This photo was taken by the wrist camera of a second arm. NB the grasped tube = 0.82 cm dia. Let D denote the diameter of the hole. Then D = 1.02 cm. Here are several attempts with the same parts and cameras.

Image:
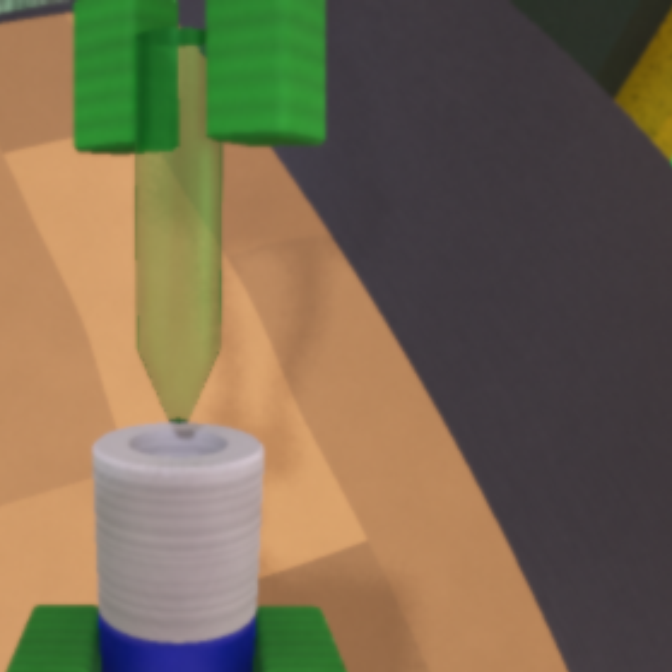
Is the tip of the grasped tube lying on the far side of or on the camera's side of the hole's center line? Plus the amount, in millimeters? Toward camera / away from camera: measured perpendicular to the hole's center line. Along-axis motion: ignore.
0 mm

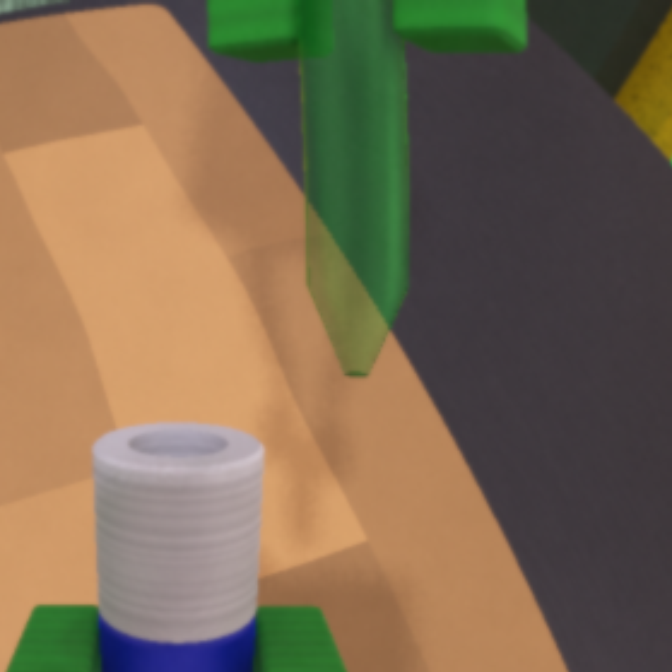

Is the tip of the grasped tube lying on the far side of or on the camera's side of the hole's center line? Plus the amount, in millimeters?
Camera's side, 12 mm

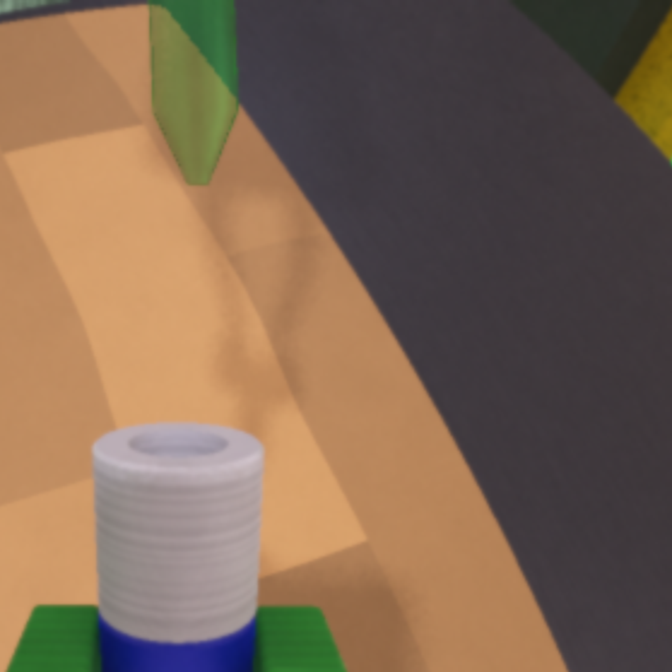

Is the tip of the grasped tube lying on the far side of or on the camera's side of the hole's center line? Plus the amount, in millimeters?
Far side, 2 mm

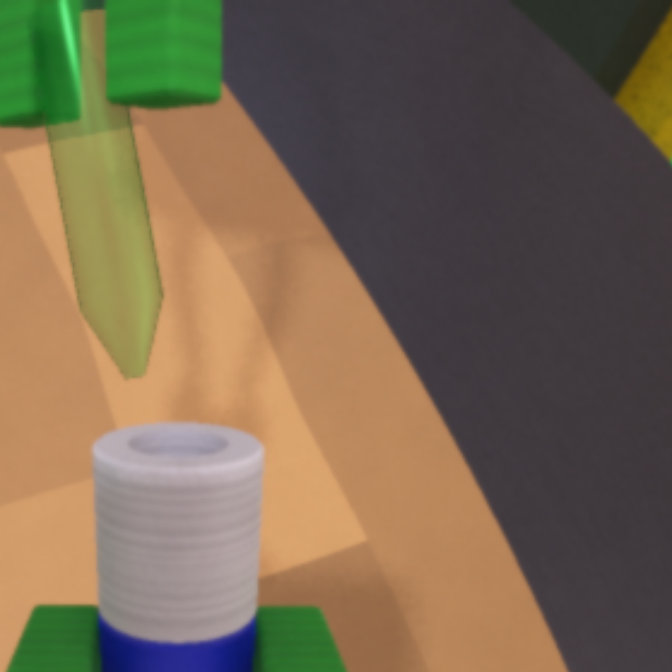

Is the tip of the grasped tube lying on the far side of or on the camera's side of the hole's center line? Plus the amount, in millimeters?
Camera's side, 1 mm

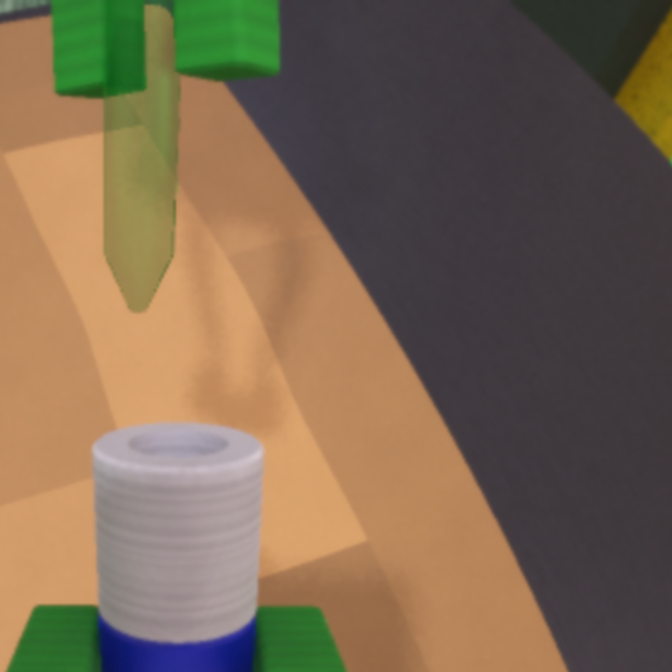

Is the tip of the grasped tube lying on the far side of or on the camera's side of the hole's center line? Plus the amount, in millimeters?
Far side, 20 mm

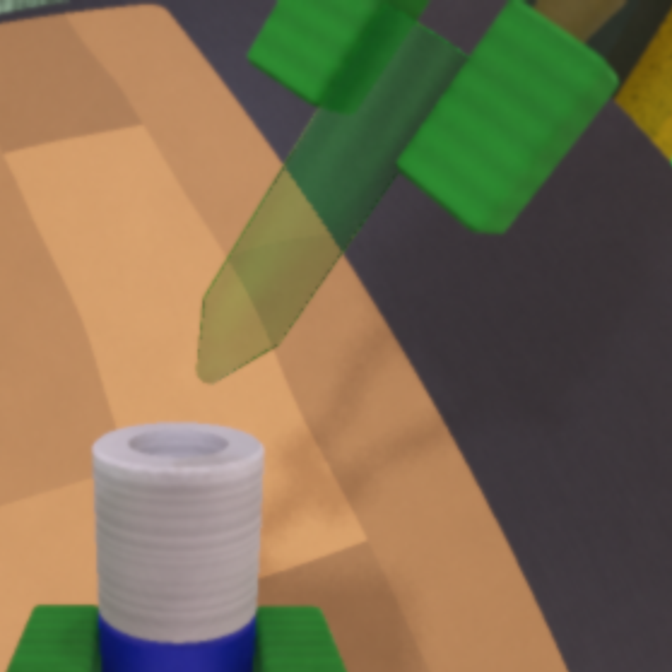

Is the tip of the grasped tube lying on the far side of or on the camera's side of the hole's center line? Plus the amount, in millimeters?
Camera's side, 2 mm
